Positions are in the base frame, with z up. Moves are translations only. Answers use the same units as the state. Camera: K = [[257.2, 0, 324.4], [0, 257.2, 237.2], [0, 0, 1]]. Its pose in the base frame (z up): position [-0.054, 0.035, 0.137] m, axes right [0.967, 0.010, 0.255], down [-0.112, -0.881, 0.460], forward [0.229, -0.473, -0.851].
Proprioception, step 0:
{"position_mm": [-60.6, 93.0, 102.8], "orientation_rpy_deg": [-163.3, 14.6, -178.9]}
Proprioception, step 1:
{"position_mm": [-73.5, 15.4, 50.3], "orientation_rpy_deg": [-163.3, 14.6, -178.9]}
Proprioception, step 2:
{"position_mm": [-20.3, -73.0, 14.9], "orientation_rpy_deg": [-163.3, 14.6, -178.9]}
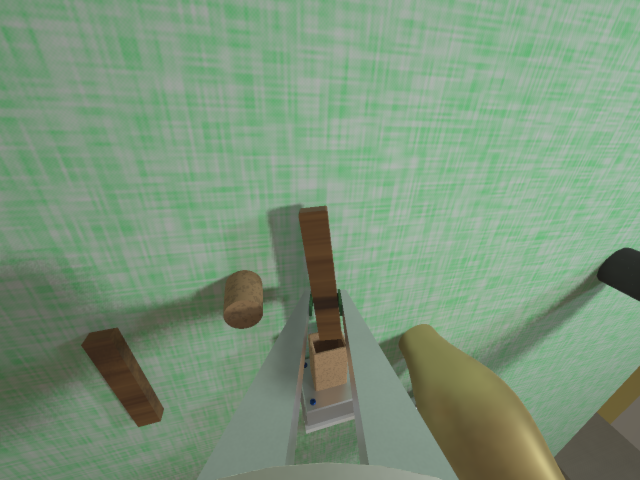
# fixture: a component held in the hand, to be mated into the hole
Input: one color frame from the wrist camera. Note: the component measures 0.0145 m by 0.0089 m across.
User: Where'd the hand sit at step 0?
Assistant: [-60.6, 93.0, 102.8]
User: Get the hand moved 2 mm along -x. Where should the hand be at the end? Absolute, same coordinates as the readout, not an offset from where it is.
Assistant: [-22.3, -73.0, 14.9]
